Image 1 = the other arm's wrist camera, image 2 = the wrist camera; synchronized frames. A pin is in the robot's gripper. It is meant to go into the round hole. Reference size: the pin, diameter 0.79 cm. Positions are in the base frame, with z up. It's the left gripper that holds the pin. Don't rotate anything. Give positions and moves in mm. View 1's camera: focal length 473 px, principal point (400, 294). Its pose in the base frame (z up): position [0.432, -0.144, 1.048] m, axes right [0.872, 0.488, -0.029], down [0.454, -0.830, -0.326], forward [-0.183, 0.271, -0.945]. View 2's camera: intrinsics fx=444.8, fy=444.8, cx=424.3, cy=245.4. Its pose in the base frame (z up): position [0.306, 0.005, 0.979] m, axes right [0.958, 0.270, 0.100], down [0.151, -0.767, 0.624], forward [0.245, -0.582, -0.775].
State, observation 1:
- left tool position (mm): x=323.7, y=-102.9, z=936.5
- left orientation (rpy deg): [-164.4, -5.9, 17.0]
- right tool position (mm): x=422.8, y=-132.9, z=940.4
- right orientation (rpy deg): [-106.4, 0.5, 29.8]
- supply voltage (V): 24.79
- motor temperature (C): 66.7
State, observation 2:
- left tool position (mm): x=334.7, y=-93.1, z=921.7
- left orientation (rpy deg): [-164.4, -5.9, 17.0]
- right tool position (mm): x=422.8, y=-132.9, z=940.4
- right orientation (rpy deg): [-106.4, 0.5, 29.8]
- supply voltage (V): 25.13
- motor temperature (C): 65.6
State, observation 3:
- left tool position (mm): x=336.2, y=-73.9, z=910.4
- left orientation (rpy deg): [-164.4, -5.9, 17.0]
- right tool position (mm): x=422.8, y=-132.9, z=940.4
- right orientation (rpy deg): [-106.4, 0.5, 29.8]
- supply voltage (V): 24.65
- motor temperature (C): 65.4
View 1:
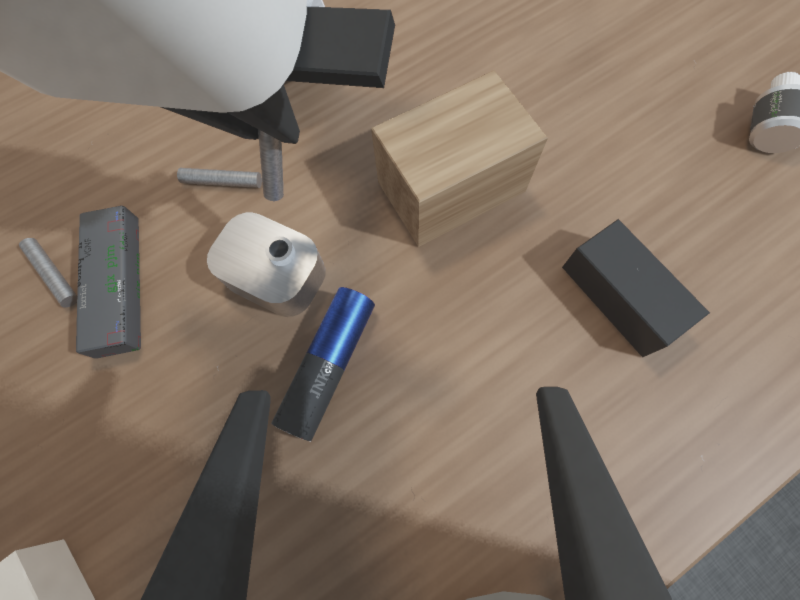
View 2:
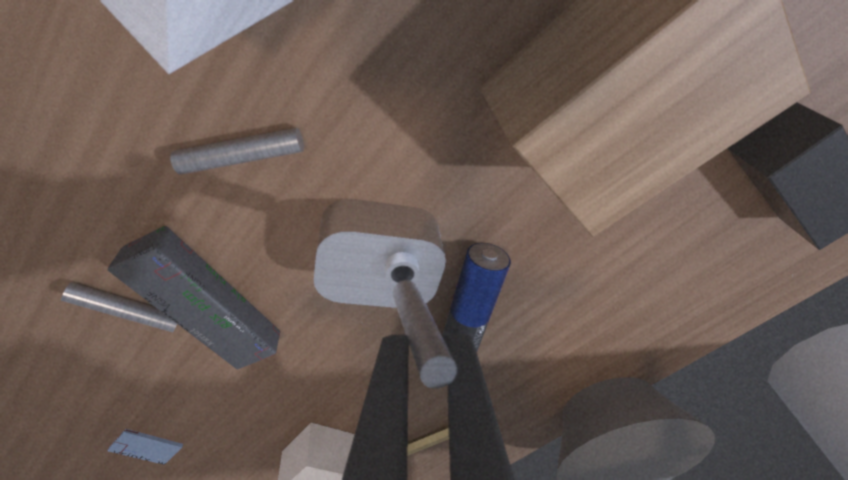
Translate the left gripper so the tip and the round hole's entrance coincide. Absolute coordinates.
x=339.9, y=-86.9, z=887.6
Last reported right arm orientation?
[-106.4, 0.5, 29.8]
